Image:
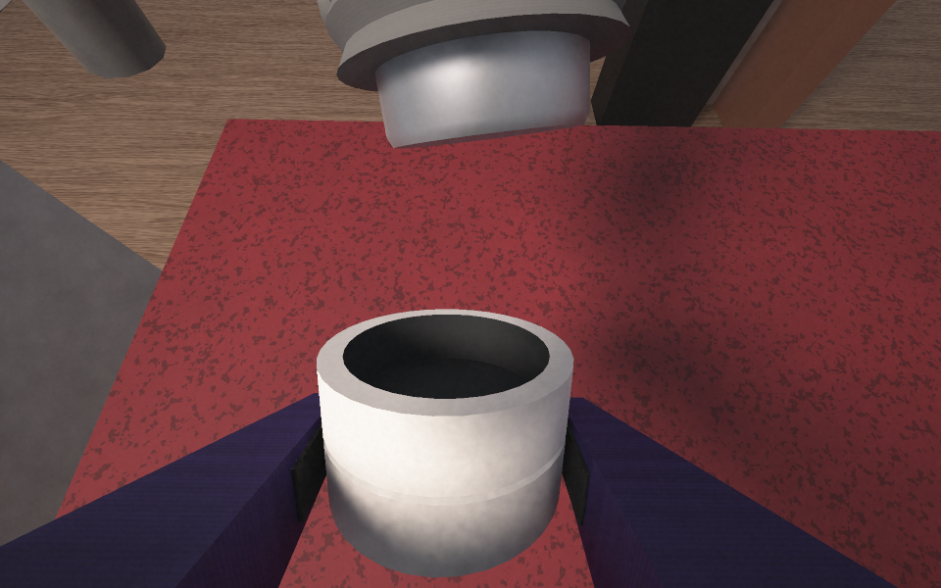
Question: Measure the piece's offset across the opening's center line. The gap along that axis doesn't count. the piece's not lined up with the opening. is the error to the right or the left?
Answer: to the right
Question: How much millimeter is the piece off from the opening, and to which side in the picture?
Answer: 5 mm to the right
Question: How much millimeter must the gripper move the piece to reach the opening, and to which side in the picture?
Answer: 5 mm to the left
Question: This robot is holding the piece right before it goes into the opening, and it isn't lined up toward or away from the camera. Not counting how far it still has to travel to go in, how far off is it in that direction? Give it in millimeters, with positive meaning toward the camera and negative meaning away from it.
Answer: -7 mm
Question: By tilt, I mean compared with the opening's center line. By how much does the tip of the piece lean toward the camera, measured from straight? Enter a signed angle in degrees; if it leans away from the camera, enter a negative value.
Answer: -7°
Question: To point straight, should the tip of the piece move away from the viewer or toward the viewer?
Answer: toward
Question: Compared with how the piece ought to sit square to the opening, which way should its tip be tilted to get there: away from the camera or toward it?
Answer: Toward it
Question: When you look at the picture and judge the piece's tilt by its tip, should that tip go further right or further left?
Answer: The tip should go further left.
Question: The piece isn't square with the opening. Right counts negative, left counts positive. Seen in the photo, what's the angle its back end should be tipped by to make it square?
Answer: -8°
